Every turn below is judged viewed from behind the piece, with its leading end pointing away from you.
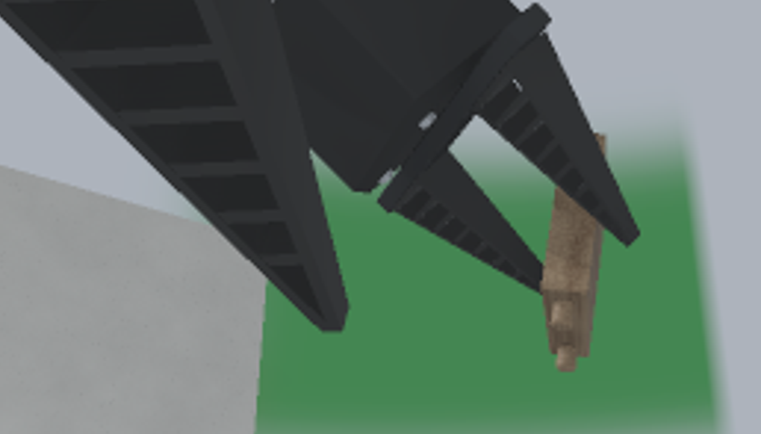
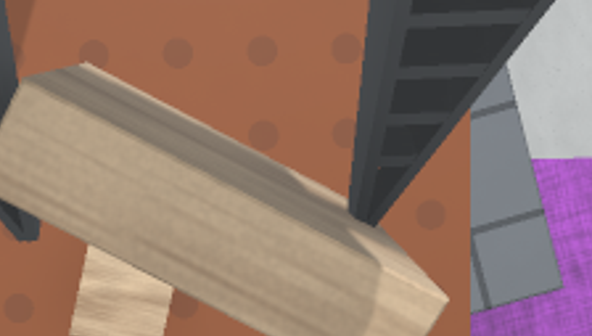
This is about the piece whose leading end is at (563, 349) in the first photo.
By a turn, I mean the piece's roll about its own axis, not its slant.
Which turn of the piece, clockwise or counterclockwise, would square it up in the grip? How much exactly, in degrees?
counterclockwise, 30°
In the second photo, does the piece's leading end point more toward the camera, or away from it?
away
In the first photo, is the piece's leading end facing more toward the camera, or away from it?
toward
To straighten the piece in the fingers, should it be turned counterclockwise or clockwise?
counterclockwise
